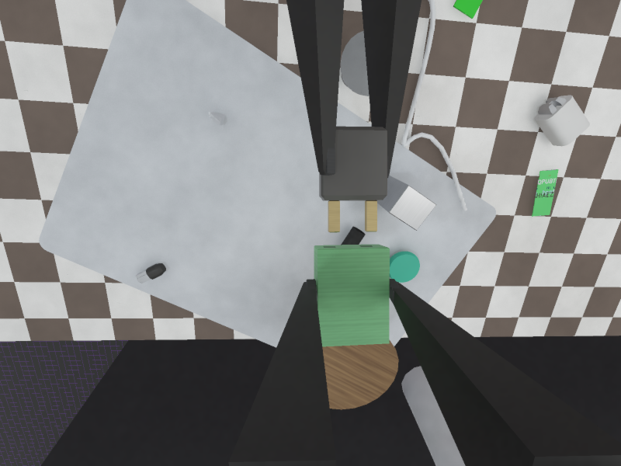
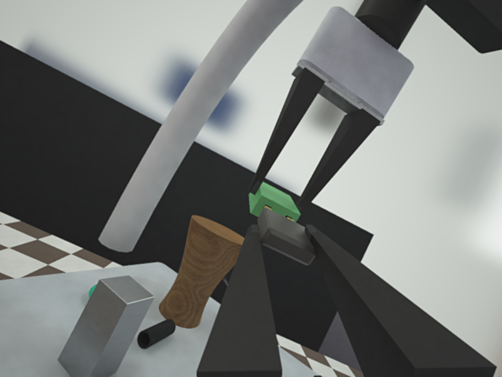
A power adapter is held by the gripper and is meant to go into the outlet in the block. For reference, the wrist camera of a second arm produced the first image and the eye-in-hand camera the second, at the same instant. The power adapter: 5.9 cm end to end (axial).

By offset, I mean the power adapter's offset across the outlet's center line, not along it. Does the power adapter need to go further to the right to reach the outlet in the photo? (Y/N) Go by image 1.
N
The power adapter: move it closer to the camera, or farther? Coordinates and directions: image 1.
Farther
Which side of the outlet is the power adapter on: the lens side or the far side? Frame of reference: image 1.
the lens side
